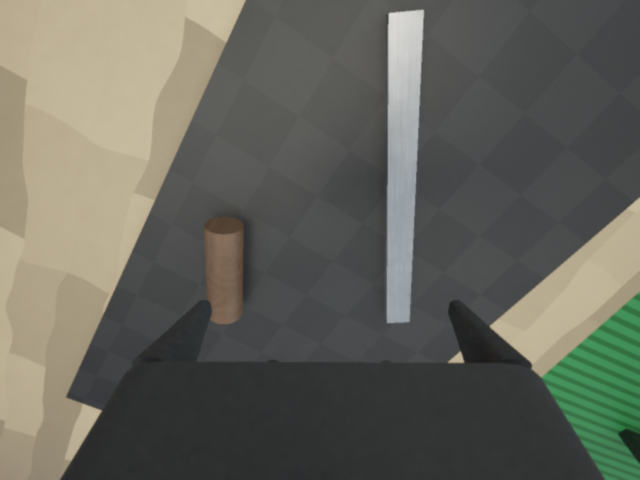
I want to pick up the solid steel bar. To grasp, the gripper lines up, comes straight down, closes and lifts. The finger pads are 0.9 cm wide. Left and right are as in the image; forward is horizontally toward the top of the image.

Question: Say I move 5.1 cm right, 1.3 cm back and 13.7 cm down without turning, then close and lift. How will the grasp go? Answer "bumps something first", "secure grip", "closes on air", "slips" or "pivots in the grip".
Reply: secure grip

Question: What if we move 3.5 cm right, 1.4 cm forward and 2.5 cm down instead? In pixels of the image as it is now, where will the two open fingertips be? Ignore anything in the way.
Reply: (293, 252) and (512, 251)

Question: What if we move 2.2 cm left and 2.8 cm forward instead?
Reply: (147, 253) and (405, 252)

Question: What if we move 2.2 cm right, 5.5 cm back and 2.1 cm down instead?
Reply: (274, 359) and (460, 360)
